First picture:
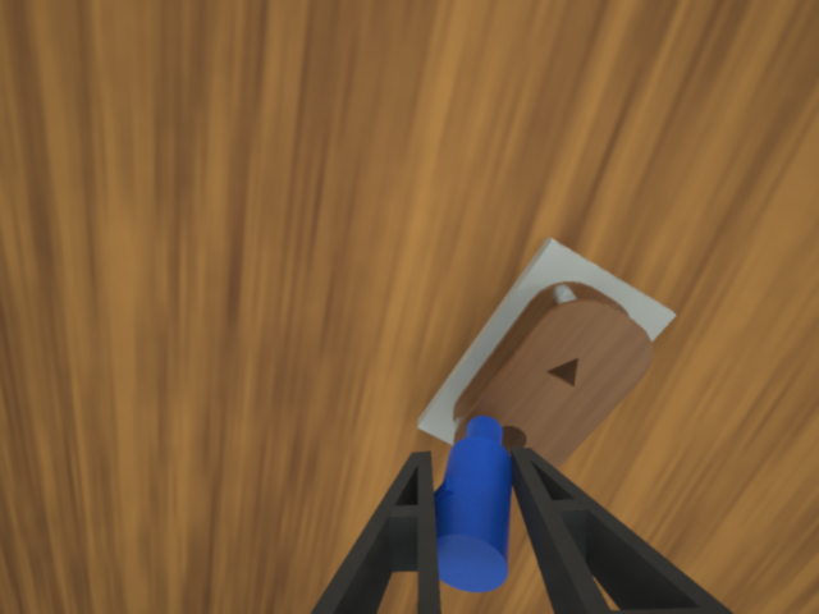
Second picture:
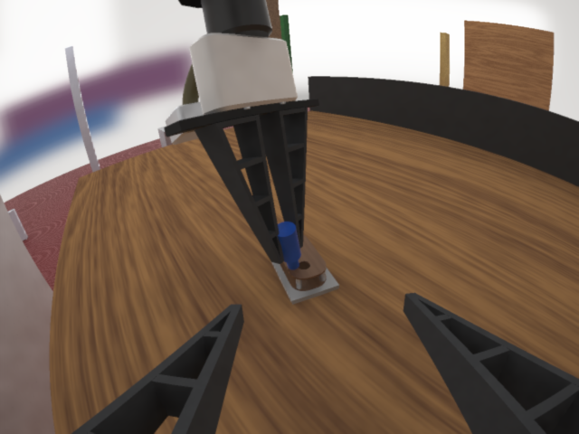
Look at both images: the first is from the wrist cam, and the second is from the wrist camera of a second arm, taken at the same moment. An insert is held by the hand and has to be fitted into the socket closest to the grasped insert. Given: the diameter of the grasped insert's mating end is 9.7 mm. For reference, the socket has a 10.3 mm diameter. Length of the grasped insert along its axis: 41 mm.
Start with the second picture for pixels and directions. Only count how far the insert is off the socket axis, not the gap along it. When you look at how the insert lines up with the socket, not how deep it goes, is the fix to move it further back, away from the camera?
Yes
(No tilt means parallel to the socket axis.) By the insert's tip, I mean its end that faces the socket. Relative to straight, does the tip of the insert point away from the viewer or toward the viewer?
away
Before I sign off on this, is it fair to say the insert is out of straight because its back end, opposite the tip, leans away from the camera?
No
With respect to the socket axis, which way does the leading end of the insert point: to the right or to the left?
Right
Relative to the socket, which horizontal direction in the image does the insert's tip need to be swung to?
Left
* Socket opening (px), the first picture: [507, 441]
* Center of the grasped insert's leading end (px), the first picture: [484, 429]
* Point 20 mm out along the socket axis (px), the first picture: [518, 495]
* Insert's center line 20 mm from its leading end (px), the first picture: [477, 482]
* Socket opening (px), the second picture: [304, 265]
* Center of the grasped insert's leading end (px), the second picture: [293, 265]
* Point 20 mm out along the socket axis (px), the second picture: [302, 246]
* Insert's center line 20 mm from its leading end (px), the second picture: [289, 249]
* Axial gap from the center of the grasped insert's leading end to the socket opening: 1.9 mm
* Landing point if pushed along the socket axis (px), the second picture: [293, 267]
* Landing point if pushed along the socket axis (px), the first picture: [484, 424]
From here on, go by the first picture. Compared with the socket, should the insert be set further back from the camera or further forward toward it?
Further back
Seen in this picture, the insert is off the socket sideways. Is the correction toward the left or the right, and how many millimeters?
Toward the right, 5.9 mm
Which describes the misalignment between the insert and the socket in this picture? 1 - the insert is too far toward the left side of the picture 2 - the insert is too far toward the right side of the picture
1
